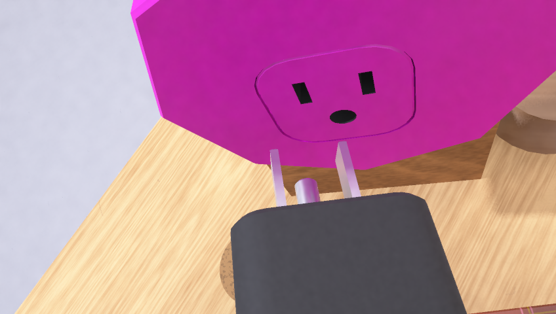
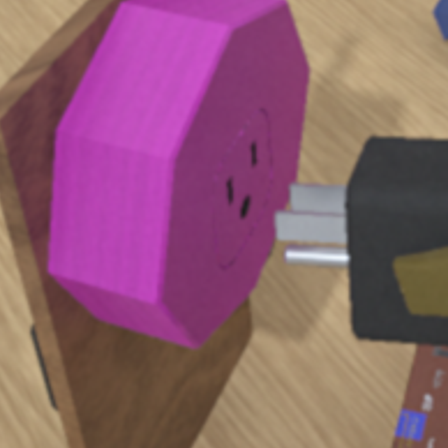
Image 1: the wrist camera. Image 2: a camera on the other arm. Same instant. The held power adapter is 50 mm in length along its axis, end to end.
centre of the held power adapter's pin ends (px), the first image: [306, 167]
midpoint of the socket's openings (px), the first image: [338, 102]
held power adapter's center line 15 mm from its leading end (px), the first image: [319, 237]
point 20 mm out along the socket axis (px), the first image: [343, 193]
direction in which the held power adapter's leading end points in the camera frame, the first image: [-0.13, -0.82, 0.55]
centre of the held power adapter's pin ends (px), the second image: [284, 231]
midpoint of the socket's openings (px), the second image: [243, 188]
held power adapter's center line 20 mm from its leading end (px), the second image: [374, 236]
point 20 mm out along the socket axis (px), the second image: [325, 210]
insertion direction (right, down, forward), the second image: [-0.94, -0.20, 0.26]
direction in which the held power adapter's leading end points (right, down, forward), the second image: [-0.98, -0.03, 0.18]
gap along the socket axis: 13 mm
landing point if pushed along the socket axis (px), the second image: [230, 216]
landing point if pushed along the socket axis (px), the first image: [305, 112]
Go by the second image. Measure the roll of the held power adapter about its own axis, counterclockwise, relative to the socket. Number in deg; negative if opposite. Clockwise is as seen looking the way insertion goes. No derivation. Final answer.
-16.2
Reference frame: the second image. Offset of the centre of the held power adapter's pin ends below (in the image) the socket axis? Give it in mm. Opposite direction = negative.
7
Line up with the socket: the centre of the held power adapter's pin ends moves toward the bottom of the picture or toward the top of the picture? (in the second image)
up
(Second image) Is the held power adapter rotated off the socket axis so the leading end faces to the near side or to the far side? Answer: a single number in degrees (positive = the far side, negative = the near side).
-2.7
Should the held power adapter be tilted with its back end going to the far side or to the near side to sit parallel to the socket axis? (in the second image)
near side
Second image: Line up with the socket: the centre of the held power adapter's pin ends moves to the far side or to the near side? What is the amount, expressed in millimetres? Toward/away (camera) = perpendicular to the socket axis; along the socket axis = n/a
far side, 4 mm
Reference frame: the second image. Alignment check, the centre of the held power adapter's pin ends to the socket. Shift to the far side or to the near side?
far side
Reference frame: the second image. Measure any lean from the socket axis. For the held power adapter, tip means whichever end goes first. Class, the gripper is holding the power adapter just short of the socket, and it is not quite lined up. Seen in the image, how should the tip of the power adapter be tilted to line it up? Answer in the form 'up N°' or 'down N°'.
up 11.1°
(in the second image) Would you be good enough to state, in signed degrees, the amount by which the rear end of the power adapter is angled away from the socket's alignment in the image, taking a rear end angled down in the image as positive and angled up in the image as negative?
-11.1°
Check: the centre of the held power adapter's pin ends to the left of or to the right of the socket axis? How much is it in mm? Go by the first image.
left, 7 mm
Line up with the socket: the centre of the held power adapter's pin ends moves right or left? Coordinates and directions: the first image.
right
